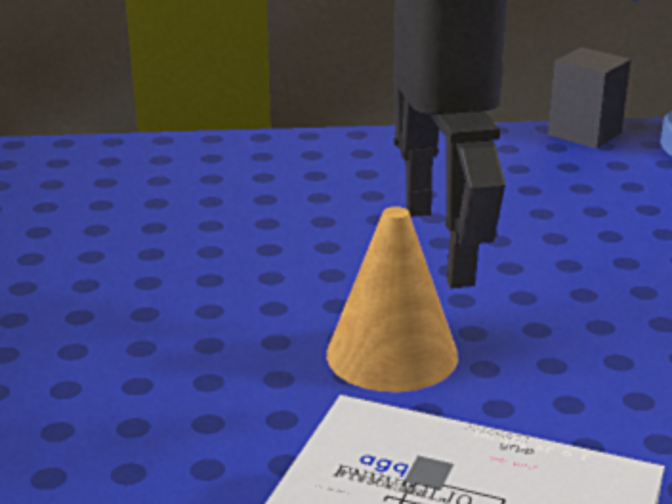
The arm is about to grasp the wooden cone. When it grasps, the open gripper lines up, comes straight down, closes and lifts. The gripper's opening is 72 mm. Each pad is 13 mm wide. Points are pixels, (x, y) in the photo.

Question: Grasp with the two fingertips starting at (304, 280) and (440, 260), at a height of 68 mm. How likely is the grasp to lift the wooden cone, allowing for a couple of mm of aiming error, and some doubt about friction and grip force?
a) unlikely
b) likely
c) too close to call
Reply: a
